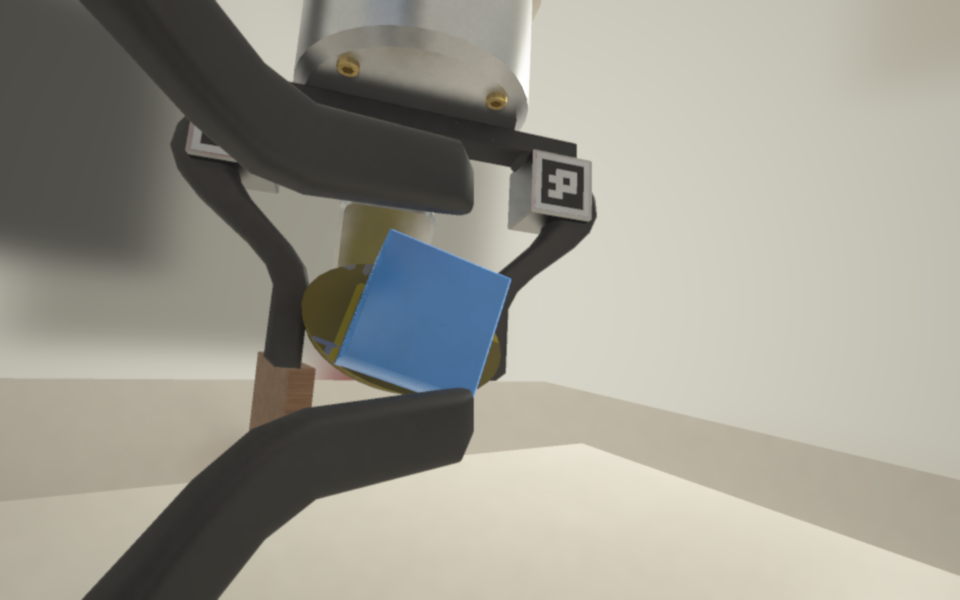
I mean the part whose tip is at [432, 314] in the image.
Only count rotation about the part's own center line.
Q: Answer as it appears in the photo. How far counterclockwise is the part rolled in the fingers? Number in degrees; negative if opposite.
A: -15
